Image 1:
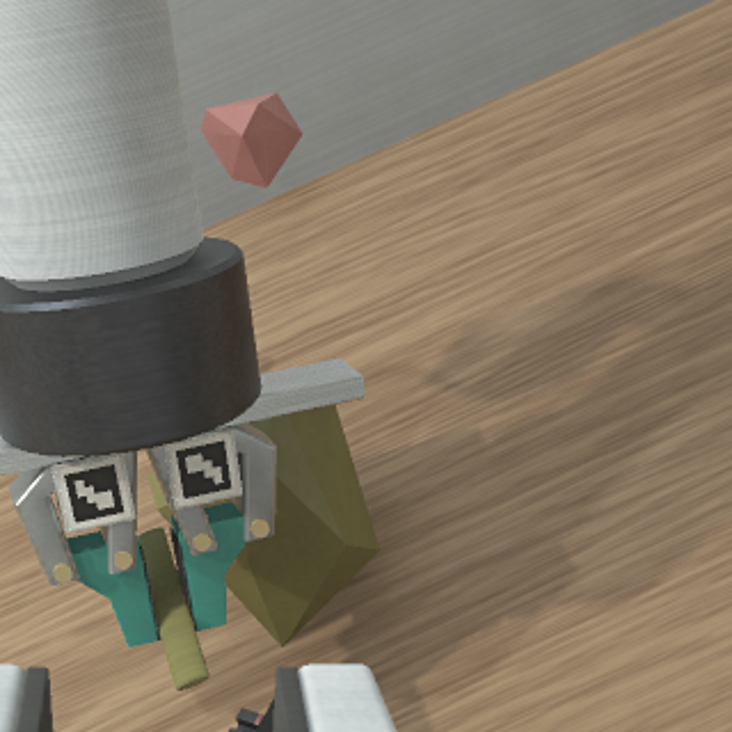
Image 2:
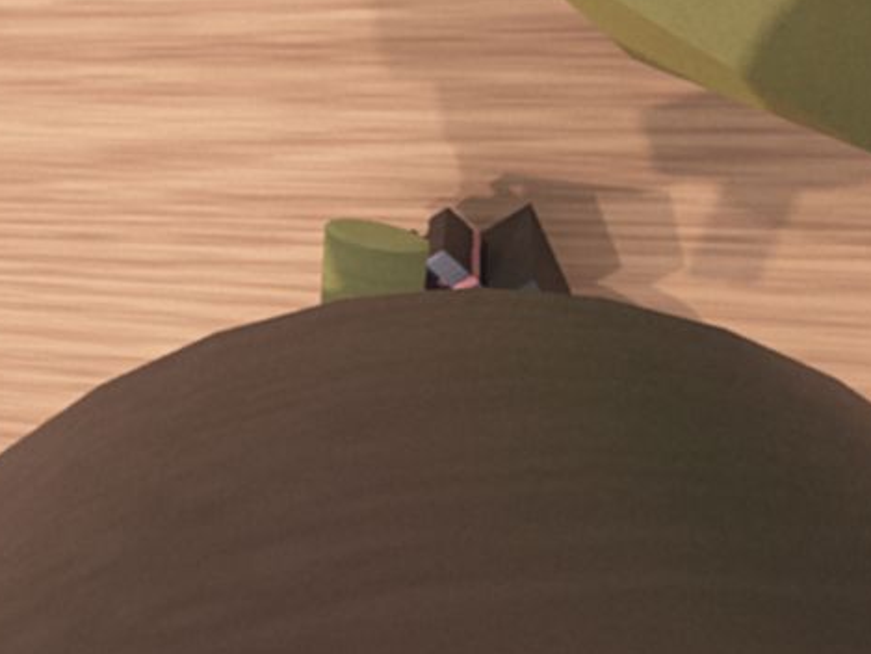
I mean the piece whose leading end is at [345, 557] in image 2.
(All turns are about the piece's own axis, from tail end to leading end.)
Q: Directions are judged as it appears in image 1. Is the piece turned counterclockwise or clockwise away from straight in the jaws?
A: Counterclockwise
